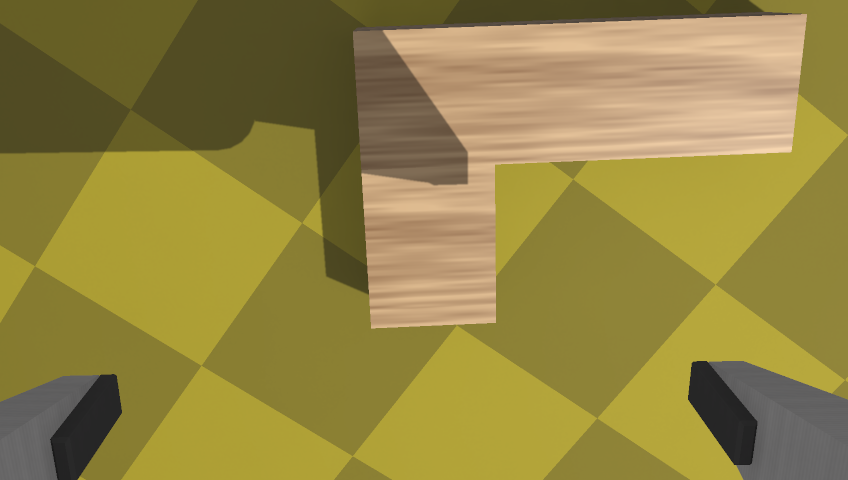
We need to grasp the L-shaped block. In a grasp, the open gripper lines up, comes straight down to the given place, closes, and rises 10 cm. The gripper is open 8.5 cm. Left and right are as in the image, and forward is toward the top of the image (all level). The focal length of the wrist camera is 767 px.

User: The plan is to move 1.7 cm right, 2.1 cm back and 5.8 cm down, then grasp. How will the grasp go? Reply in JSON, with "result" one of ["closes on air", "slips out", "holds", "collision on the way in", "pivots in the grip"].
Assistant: {"result": "closes on air"}
